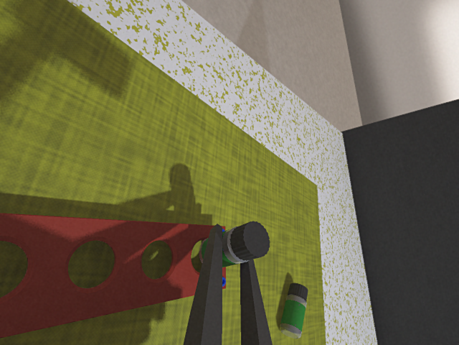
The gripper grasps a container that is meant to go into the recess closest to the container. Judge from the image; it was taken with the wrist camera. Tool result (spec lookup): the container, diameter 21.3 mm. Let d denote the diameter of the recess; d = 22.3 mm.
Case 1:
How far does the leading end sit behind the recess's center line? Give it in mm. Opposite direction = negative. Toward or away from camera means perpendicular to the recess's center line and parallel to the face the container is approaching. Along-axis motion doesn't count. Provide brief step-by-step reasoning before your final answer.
Leading end at (210, 253), recess at (204, 256)
Gap along the axis ≈ 5.9 mm
Pushed straight in, it lands at (204, 253)
Its miss has a component of 0.1 px away from the viewer
Scale that way ≈ 1.01 px/mm
Offset = 0.1 / 1.01 = 0.1 mm
=> 0.1
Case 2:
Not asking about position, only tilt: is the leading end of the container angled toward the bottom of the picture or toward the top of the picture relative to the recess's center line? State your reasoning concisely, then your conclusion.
Leading end at (210, 253)
30 mm back along its center line: (237, 245)
If it were straight, that would be at (244, 254)
The difference has a component of 9.0 px toward the top of the picture
At about 1.69 px/mm, that's 9.0 / 1.69 = 5.3 mm
Its tail end leans asin(5.3 / 30) = 10° that way, so its leading end points toward the bottom of the picture
=> down
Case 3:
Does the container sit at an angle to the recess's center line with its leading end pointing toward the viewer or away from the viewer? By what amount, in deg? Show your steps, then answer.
Leading end at (210, 253)
30 mm back along its center line: (237, 245)
If it were straight, that would be at (244, 254)
The difference has a component of 6.4 px toward the viewer
At about 1.0 px/mm, that's 6.4 / 1.0 = 6.4 mm
Its tail end leans asin(6.4 / 30) = 12° that way, so its leading end points away from the viewer
=> away, 12°
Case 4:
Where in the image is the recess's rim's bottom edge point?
(203, 273)
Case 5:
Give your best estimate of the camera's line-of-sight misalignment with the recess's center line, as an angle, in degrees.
44°
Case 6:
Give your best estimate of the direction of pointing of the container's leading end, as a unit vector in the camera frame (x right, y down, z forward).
[-0.59, 0.40, 0.70]
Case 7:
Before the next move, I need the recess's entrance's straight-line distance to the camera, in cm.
18.7 cm
